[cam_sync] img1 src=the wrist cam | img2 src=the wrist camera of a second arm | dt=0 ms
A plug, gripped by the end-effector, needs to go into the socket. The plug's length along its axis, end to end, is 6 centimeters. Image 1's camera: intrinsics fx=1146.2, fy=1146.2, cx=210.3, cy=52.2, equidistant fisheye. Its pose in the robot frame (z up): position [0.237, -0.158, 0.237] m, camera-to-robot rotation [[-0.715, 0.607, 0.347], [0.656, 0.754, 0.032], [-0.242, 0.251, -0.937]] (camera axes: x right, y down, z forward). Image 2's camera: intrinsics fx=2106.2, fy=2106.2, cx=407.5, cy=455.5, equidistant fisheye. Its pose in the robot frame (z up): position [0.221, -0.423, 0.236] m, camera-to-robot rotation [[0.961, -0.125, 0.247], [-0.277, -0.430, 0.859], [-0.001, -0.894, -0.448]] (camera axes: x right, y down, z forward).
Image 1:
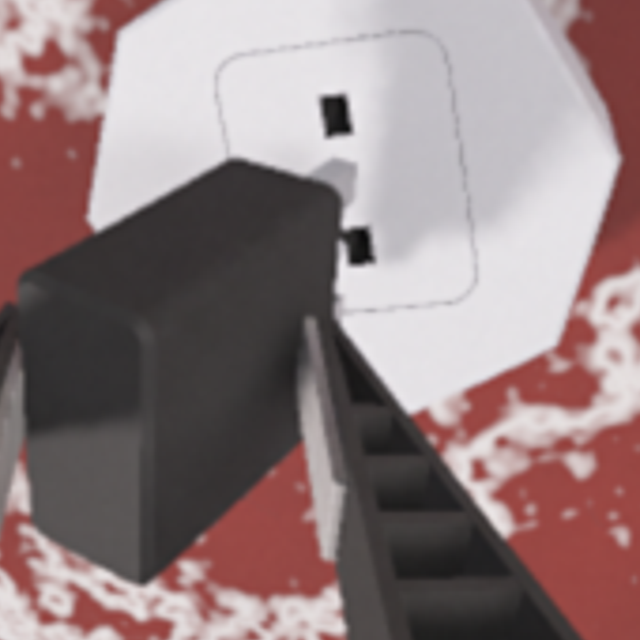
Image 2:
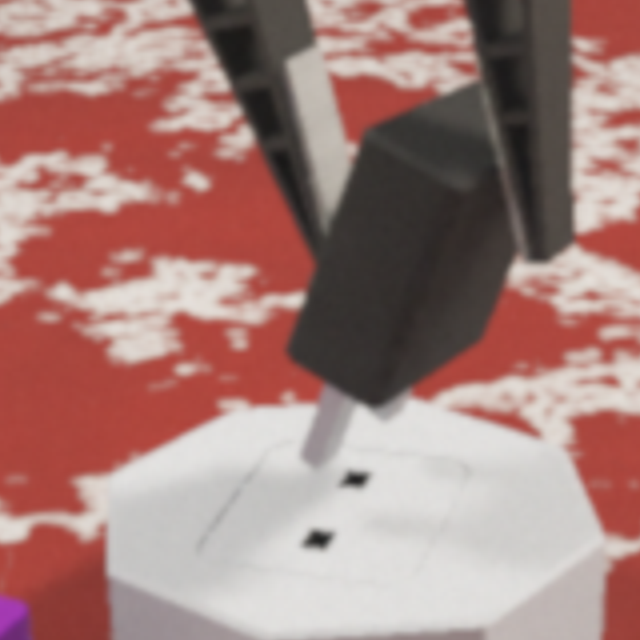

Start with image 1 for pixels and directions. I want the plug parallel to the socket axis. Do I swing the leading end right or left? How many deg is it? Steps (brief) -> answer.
Leading end at [339, 245]
50 mm back along its center line: [134, 402]
If it were straight, that would be at [275, 428]
The difference has a component of 143.9 px left
At about 8.85 px/mm, that's 143.9 / 8.85 = 16.3 mm
Its tail end leans asin(16.3 / 50) = 19° that way, so its leading end points right
Answer: Left, 19 degrees

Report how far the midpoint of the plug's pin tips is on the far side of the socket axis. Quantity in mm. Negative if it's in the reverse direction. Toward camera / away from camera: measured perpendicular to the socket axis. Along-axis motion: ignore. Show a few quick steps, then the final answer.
Image 1: leading end at [339, 245], socket at [347, 182]
Image 2: leading end at [351, 435], socket at [337, 508]
Let g be the gap along the axis, d the offset away from image 1's camera, and s the offset to the right in image 1
s ≈ 2.0 mm
In image 1 it looks 9.3 mm out along the axis: 0.38 g + 0.93 d - 0.01 s = 9.3
In image 2 it looks 12.0 mm out along the axis: 0.88 g + 0.34 d + 0.33 s = 12.0
Solving: g = 10.7 mm, d = 5.6 mm
Answer: +5.6

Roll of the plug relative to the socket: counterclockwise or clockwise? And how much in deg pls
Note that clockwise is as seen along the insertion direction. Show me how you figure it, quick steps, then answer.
Across its leading end, its midline runs from [328, 241] to [351, 249]
Matched to the socket, that would run from [328, 245] to [351, 246]
So it's rolled about 15° clockwise
Answer: Clockwise, 15 degrees

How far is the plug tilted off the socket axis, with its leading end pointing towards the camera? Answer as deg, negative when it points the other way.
+7
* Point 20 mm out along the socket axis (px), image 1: [329, 233]
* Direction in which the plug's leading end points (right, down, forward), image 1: [0.56, -0.24, 0.79]
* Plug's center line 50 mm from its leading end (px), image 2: [450, 181]
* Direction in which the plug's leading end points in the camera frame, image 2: [-0.32, 0.78, 0.54]
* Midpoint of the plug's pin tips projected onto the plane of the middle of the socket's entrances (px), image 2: [352, 493]
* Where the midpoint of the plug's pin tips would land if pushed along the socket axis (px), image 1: [349, 217]

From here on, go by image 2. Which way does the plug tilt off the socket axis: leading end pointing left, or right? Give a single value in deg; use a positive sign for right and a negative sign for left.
-18

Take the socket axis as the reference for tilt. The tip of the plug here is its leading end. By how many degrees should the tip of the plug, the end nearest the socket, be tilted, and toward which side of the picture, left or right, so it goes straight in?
18° to the right

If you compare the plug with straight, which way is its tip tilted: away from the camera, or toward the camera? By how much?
Away from the camera, 9 degrees

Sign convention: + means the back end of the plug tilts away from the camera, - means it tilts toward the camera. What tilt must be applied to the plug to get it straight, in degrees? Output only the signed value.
+9
